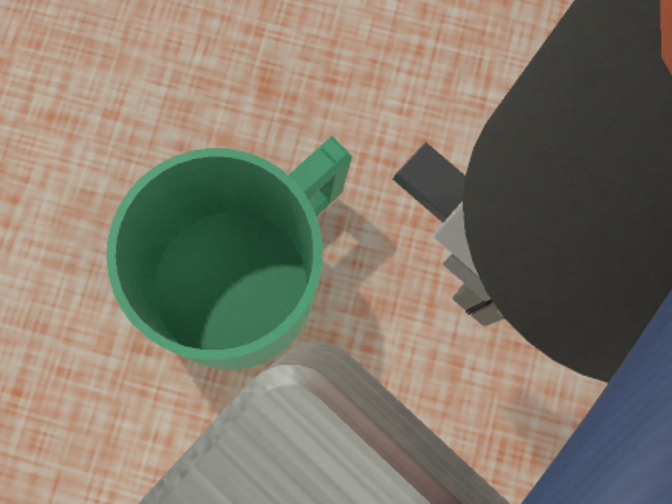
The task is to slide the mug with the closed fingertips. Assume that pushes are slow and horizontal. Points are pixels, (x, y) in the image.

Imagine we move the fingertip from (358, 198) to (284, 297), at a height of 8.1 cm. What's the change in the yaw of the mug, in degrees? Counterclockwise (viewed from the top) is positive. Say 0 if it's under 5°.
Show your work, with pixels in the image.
In the image, it goes mostly down.
The center of mass is at (235, 265). Projected to the push's height, it's at (227, 243).
The push's line passes right of the center of mass.
Pushing down, right of the center of mass, turns it clockwise.
Answer: -32
